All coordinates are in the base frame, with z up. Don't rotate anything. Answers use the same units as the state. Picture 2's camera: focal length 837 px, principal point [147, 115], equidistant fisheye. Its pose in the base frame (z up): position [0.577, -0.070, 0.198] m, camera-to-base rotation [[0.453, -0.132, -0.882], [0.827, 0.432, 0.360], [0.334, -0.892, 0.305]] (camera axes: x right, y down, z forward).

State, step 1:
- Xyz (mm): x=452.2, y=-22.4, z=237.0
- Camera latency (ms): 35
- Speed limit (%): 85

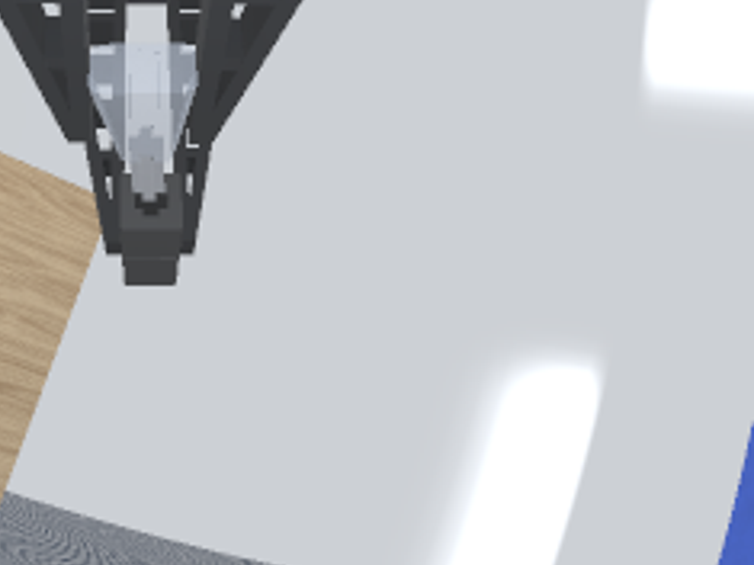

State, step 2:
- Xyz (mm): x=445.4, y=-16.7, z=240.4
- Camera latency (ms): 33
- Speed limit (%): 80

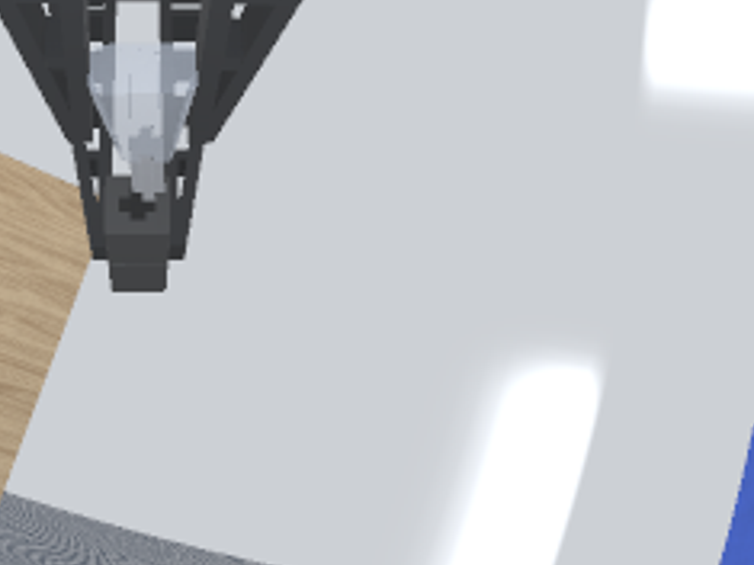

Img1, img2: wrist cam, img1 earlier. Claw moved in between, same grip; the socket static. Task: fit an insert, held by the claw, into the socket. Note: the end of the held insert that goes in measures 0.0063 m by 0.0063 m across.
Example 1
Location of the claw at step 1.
x=452.2, y=-22.4, z=237.0

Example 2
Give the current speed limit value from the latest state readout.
80%
